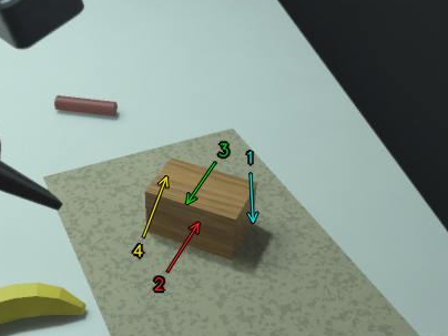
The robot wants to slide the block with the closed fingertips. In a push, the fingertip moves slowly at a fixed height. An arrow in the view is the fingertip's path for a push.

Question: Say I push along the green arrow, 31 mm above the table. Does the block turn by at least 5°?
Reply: Yes
